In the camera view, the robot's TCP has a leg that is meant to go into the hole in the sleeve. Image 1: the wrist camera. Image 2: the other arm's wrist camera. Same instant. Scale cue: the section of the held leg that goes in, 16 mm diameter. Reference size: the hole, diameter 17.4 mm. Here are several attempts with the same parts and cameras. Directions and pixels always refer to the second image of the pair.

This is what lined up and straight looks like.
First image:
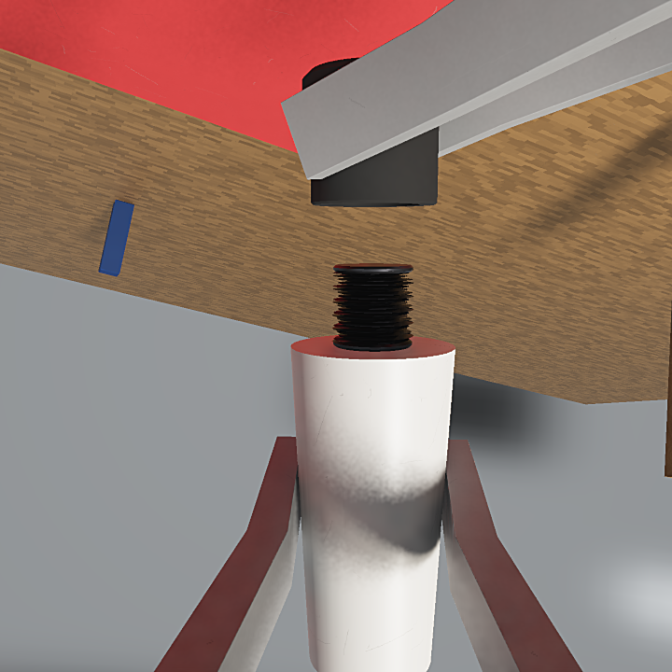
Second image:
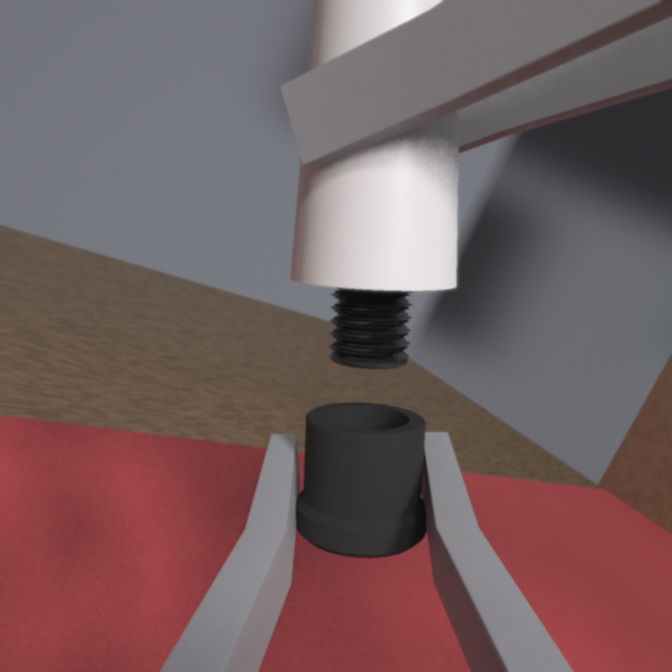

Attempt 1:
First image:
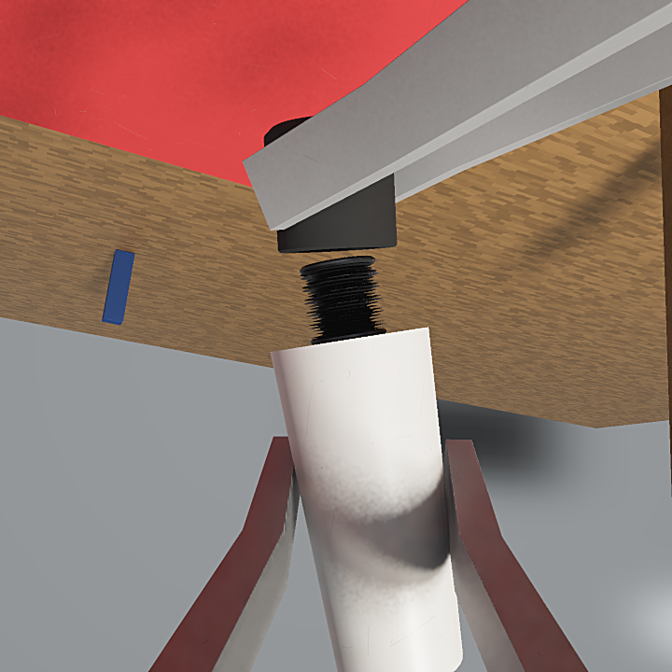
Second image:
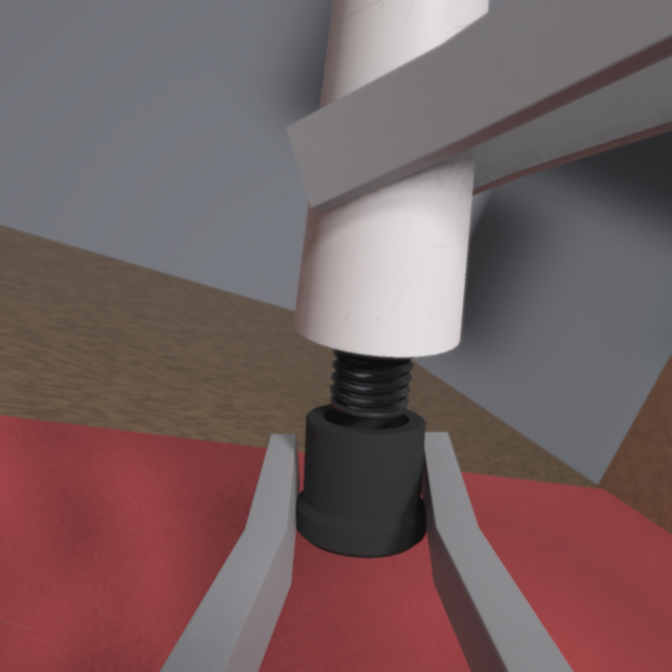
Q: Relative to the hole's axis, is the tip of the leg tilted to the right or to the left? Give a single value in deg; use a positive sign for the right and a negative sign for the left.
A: -3
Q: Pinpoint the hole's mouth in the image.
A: (365, 417)

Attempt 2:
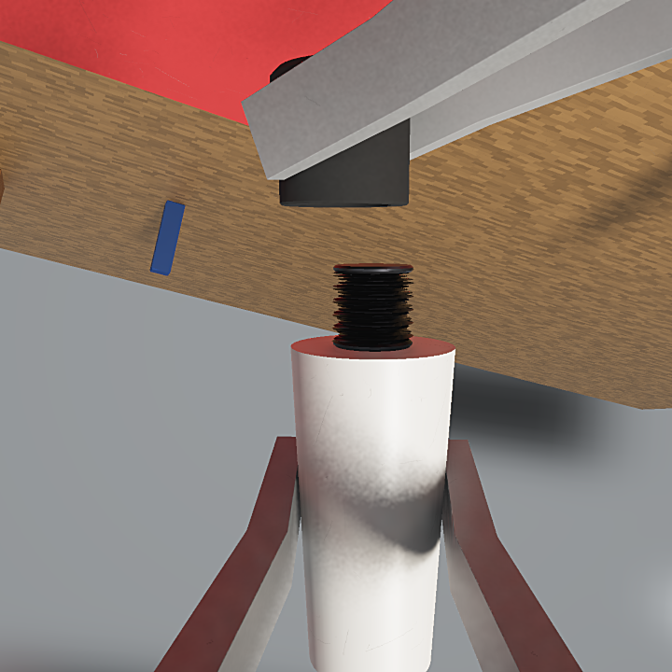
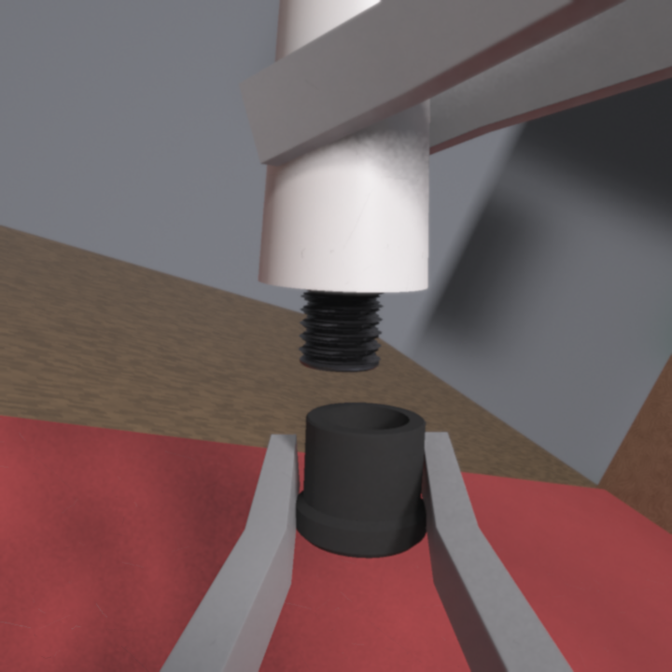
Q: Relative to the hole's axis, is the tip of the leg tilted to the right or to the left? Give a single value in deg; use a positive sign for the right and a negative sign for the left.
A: 0
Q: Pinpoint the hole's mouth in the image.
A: (365, 417)
